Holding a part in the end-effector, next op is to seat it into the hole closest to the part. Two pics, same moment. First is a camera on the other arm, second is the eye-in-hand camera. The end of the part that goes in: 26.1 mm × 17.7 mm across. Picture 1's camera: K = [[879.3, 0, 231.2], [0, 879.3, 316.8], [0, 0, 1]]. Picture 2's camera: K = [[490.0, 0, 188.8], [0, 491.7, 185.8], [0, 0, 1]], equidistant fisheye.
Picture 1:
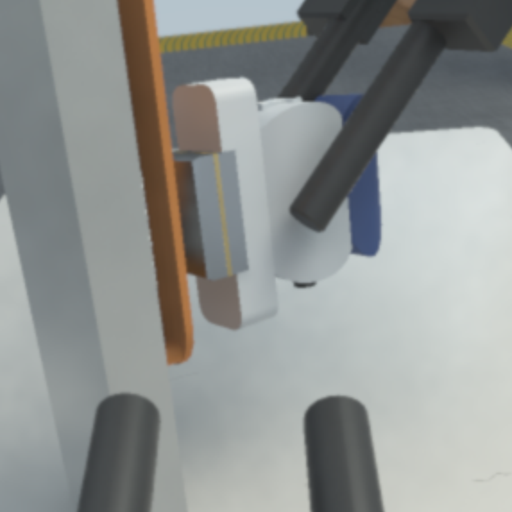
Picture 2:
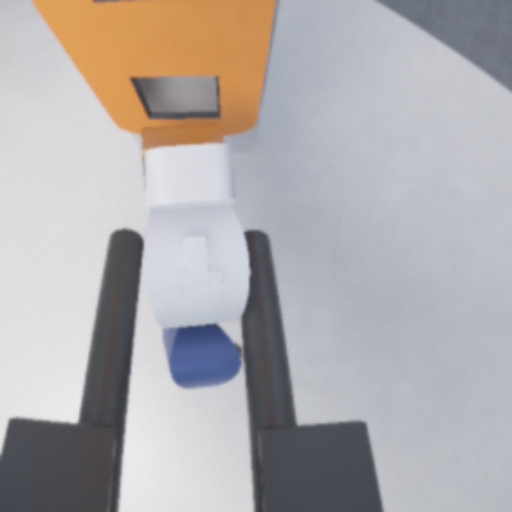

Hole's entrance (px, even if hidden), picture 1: (138, 220)
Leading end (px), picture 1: (178, 217)
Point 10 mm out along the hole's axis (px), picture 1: (179, 208)
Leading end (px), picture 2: (177, 137)
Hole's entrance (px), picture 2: (179, 99)
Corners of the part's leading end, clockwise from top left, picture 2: (142, 127), (219, 122), (205, 146), (142, 150)
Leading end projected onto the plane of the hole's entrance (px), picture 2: (178, 102)
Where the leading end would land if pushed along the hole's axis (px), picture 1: (140, 229)
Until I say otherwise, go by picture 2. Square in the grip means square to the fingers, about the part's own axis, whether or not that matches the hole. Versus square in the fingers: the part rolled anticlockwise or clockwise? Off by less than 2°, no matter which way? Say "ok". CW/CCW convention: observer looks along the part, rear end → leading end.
Clockwise
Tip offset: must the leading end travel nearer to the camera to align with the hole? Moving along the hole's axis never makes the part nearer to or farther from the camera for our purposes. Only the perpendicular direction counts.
Yes
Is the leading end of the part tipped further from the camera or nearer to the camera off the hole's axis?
Nearer
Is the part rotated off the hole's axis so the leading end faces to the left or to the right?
Left
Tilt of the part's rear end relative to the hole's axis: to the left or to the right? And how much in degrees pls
6° right
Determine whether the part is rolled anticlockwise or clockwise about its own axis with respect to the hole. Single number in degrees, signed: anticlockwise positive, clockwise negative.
-10
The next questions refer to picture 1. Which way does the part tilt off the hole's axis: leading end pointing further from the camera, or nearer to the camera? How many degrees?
7° nearer
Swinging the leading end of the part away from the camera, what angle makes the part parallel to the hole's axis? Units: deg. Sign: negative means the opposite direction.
7
